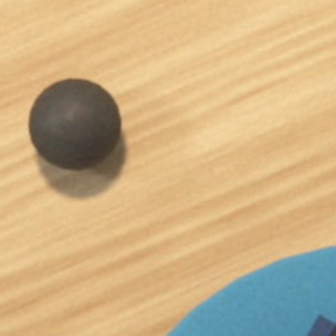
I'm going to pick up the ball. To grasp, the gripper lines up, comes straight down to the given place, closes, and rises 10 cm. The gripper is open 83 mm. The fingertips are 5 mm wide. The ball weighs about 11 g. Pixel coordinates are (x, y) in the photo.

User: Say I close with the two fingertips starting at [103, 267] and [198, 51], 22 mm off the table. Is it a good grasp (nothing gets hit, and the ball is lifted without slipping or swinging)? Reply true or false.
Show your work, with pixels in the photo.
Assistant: Way in: clear.
Between the pads: nothing. They close 13 mm to the side of it.
Answer: false
